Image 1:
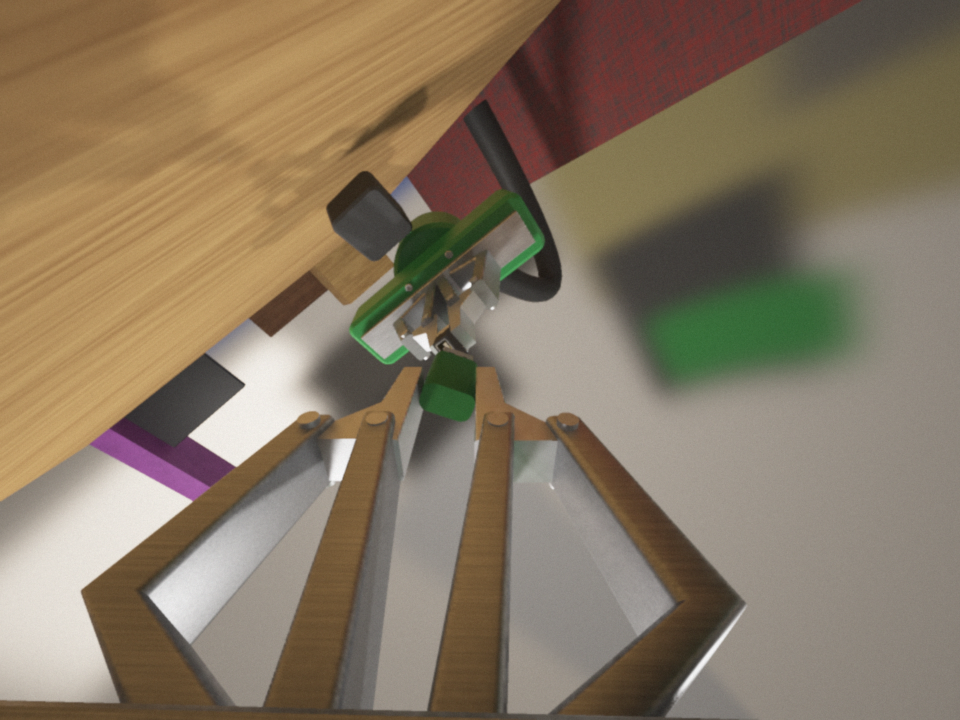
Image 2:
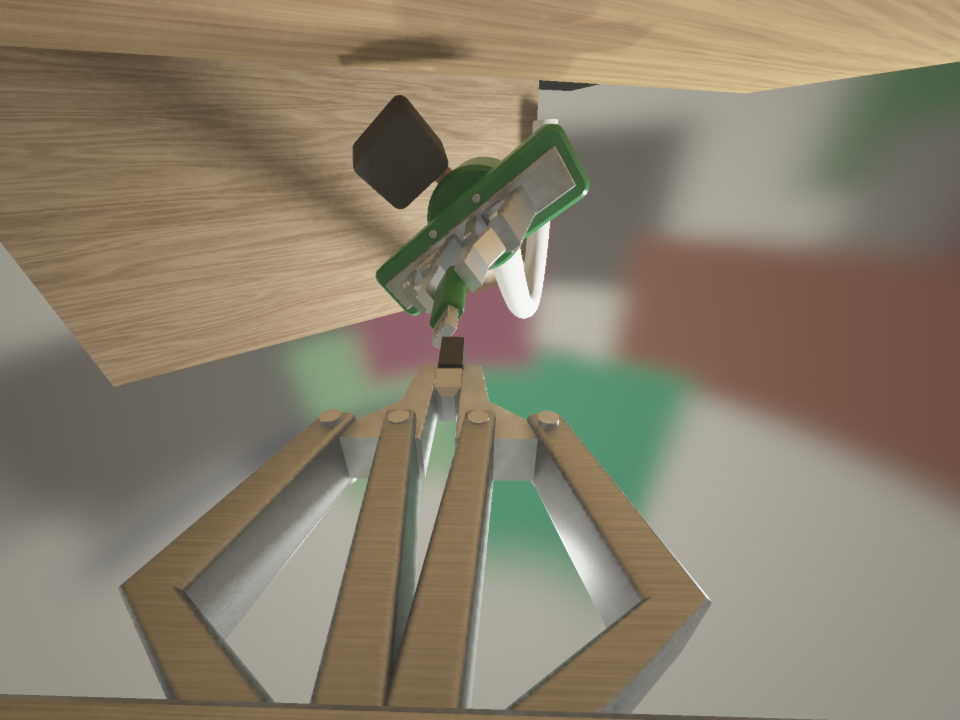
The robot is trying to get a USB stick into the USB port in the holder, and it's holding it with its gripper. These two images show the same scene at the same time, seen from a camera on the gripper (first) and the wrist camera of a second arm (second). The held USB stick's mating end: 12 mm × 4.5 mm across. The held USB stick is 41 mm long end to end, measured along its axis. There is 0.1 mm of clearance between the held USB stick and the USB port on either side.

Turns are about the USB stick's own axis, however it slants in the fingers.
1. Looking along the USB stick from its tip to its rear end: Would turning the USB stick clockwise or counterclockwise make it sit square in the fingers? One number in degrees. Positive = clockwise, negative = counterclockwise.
20.2

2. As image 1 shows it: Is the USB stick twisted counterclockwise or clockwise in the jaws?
Clockwise

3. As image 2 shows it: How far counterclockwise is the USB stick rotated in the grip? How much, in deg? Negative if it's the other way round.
20.2
